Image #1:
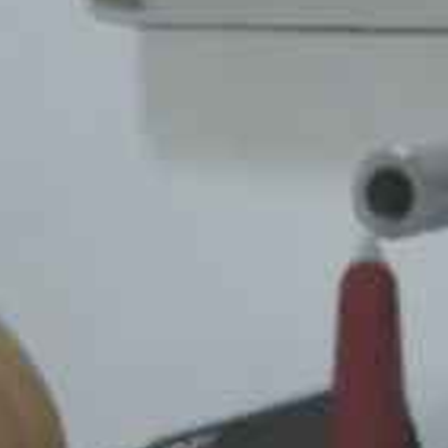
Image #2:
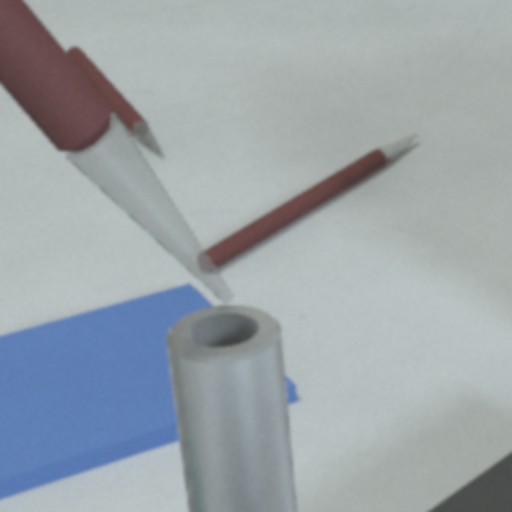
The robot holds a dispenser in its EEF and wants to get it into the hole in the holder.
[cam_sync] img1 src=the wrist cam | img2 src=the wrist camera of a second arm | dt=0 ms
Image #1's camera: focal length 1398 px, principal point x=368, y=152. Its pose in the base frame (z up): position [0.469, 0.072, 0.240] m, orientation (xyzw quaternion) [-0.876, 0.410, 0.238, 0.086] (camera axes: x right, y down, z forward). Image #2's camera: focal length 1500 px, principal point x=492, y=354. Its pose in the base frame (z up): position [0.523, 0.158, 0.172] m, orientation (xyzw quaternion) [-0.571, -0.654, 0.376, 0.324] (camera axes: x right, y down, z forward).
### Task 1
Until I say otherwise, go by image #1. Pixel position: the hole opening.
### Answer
x=389, y=194
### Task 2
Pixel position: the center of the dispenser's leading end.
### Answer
x=368, y=232
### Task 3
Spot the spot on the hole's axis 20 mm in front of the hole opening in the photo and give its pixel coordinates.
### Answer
x=287, y=209
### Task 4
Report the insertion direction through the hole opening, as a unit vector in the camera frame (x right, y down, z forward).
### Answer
[0.49, -0.04, 0.87]
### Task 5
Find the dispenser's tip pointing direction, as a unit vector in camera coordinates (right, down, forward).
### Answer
[0.00, -0.21, 0.98]
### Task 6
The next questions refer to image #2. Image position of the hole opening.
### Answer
x=223, y=329
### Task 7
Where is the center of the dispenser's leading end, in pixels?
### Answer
x=228, y=299
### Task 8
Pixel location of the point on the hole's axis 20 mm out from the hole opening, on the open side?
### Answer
x=198, y=109
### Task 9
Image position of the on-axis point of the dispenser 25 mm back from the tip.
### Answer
x=42, y=78
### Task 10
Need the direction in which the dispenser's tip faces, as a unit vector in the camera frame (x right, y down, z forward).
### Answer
[0.50, 0.68, 0.53]
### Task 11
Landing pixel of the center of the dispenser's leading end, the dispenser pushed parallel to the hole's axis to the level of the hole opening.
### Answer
x=229, y=303
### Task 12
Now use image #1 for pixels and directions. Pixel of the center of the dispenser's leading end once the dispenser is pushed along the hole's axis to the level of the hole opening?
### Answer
x=370, y=231
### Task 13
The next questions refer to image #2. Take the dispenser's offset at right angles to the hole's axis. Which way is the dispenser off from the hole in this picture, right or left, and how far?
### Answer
Right, 0.8 mm
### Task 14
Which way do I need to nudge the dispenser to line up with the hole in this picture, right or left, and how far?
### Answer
Left, 0.8 mm
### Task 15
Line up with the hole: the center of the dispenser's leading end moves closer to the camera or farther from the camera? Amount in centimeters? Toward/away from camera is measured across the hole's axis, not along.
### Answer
closer, 0.46 cm
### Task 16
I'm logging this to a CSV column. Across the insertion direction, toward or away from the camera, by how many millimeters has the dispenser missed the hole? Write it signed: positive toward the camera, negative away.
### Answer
-4.6
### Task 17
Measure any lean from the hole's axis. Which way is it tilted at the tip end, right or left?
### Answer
right
